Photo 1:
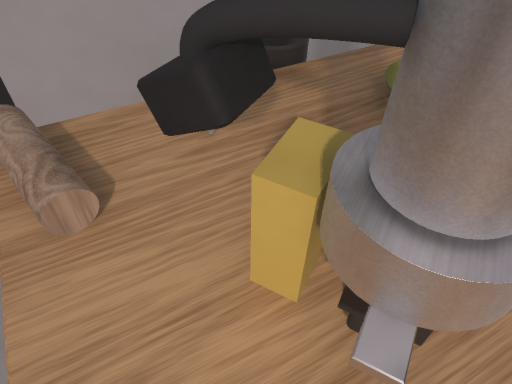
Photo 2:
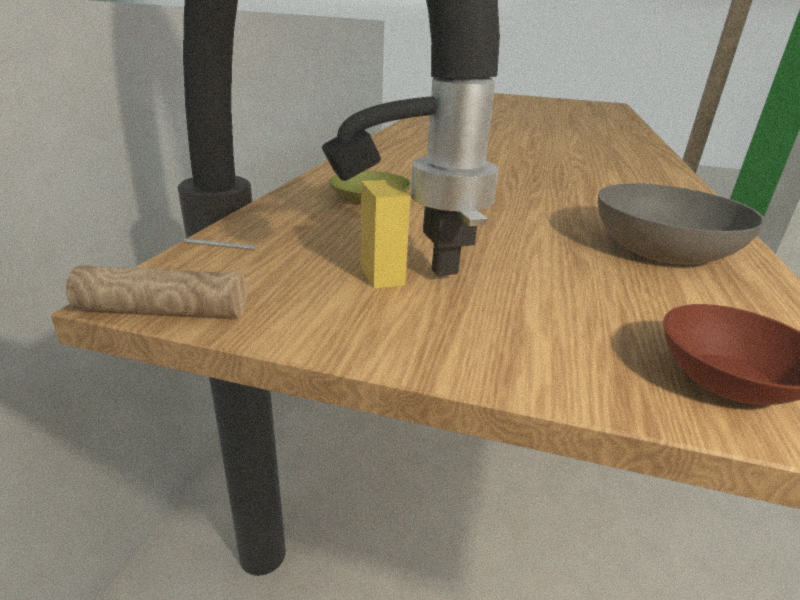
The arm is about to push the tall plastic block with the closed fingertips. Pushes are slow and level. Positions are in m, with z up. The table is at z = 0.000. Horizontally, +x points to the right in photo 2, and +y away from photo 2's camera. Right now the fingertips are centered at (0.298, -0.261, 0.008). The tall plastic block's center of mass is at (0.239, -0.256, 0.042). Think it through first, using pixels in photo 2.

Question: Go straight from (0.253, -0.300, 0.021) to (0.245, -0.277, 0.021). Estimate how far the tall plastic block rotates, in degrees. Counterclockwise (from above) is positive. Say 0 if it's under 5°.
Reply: Center of mass: (383, 233)
Path: (397, 276) to (389, 264)
The line of the push goes through the center of mass.
That leaves almost no lever to turn it.
Answer: 0
